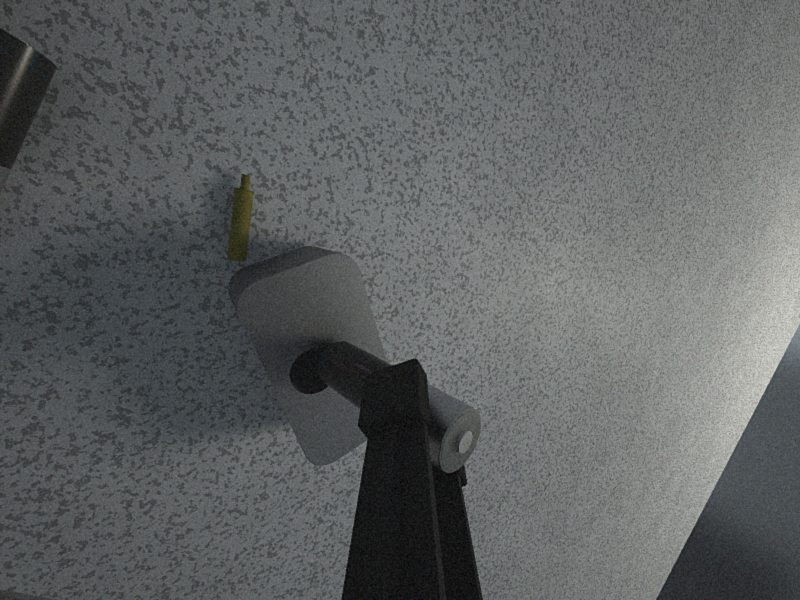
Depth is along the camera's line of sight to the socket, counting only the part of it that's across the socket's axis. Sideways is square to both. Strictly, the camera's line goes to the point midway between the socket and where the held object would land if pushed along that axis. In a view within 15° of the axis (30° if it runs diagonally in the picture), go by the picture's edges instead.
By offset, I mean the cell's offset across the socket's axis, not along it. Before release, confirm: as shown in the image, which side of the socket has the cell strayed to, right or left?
Right
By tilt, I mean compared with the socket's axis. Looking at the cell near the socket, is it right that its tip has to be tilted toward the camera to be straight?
No
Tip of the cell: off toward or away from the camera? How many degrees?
Toward, 7.3°
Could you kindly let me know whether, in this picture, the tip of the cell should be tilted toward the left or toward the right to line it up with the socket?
The tip should be tilted toward the right.
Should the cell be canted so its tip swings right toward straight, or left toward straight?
Right
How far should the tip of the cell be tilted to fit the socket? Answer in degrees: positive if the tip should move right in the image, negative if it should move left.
+8.7°
